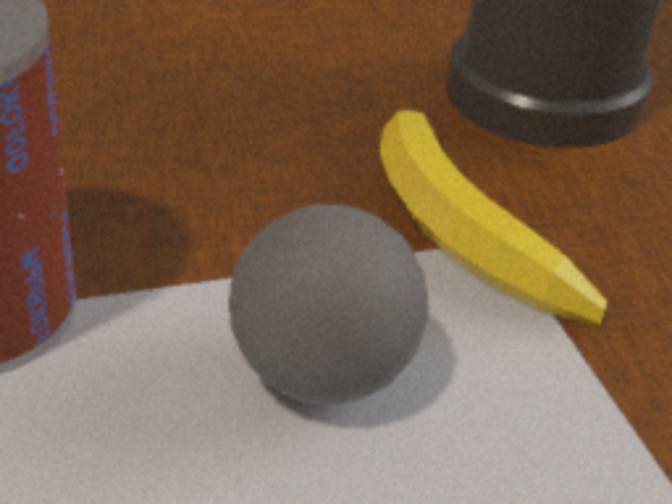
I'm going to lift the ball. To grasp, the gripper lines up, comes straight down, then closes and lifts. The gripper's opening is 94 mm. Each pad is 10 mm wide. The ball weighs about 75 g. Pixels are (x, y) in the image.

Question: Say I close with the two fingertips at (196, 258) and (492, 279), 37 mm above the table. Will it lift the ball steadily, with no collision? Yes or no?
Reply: Yes
